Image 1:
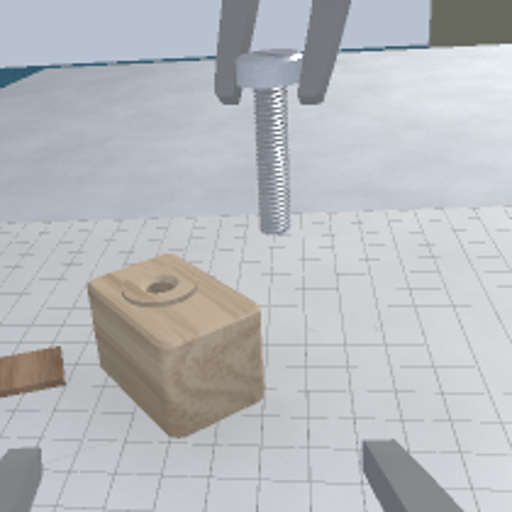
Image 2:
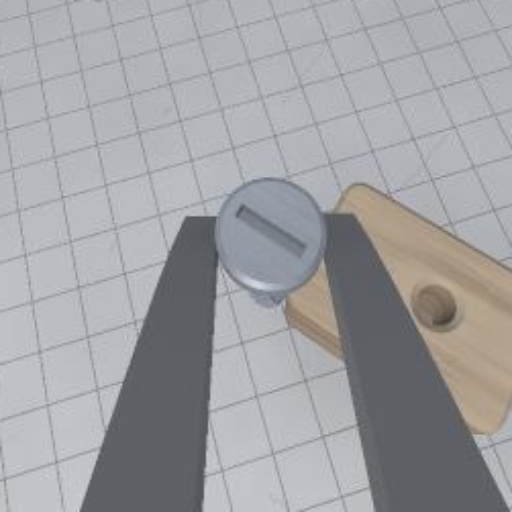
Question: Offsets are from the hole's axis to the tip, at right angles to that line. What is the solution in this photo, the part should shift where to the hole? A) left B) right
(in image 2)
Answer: B
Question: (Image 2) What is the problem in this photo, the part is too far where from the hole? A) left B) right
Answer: A
